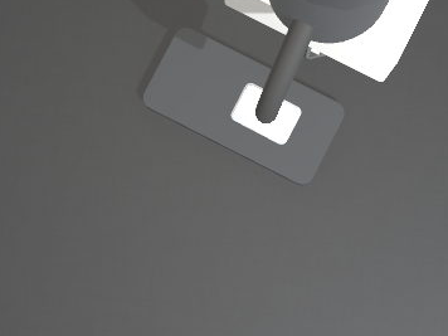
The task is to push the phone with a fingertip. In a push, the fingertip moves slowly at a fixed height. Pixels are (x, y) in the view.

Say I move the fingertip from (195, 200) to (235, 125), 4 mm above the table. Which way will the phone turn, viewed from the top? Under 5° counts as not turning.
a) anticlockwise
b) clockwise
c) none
c
